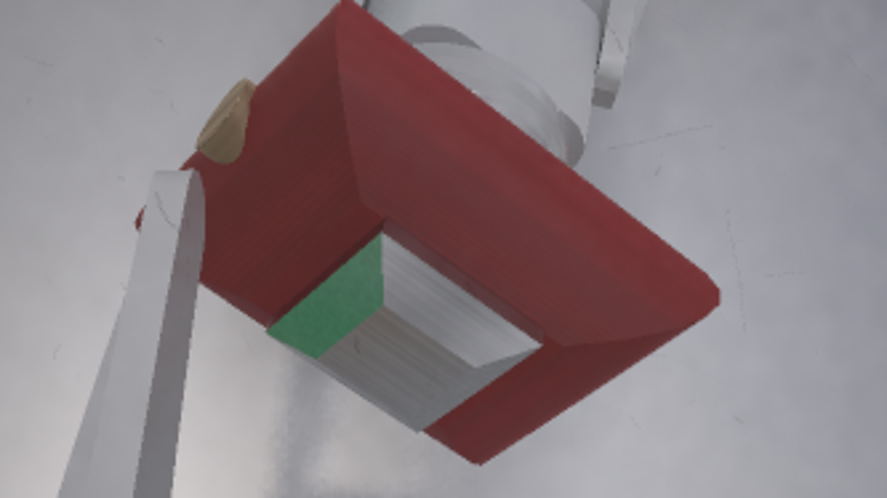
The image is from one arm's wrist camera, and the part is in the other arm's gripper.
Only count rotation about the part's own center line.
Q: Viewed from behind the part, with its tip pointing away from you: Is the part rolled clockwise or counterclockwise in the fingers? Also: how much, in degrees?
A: counterclockwise, 28 degrees

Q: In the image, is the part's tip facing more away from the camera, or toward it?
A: toward

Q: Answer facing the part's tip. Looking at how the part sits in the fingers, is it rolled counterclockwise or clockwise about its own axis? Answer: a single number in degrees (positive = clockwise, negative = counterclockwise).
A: +28
